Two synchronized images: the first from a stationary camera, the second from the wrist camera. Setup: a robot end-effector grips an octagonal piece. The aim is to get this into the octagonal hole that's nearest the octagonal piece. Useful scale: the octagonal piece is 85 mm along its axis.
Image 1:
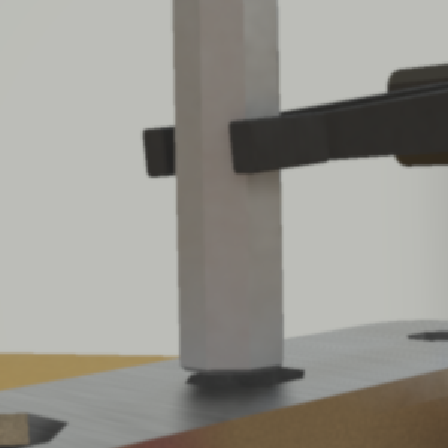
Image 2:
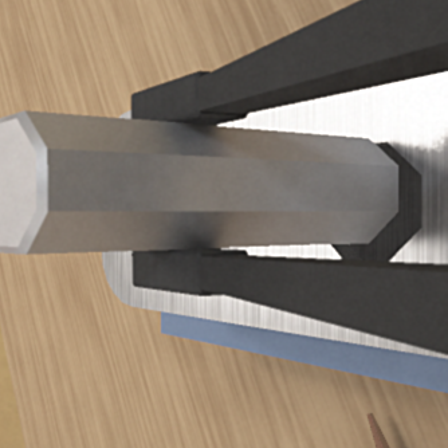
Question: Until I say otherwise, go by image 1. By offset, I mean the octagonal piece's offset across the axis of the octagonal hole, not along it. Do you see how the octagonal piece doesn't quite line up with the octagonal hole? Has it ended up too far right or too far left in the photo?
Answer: It's ended up too far left.

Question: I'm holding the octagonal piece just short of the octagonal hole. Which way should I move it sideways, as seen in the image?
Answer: Right.

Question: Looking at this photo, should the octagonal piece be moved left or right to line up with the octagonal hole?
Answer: It should be moved right.

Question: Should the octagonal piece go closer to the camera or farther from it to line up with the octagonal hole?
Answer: Closer

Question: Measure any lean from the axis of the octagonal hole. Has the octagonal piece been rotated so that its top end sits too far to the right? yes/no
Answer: yes
